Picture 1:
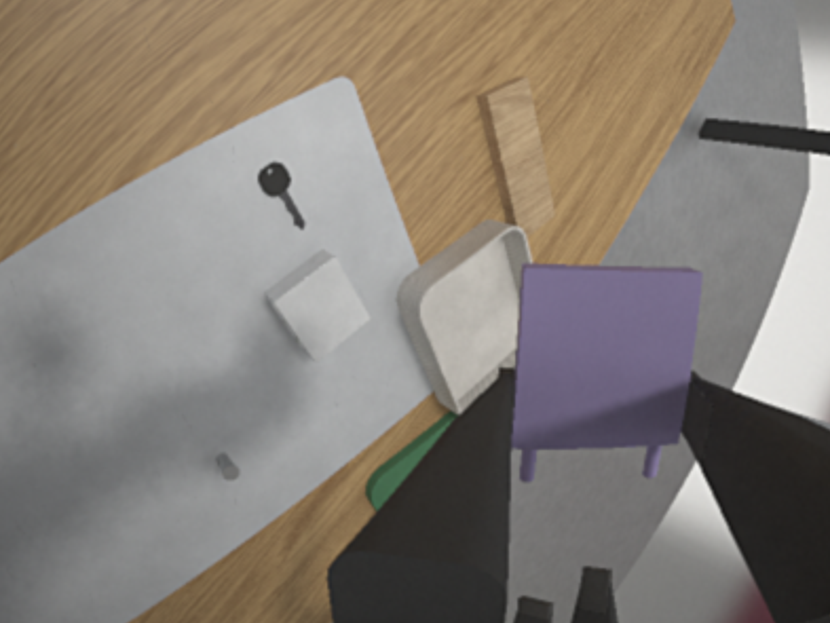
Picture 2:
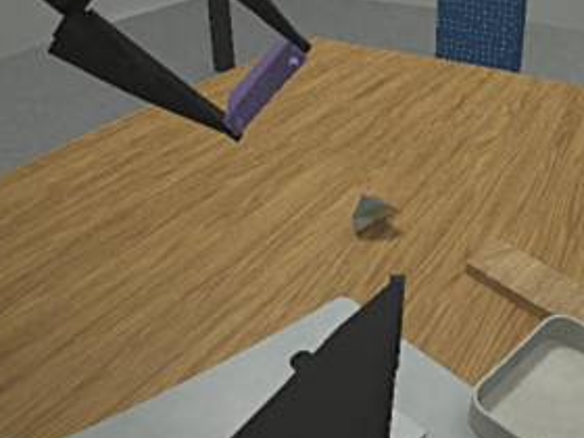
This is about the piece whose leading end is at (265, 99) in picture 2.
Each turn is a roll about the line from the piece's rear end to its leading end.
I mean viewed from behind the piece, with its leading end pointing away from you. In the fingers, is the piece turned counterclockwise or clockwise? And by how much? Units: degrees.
4° counterclockwise

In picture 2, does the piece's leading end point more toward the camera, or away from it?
Toward

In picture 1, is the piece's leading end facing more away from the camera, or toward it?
Away
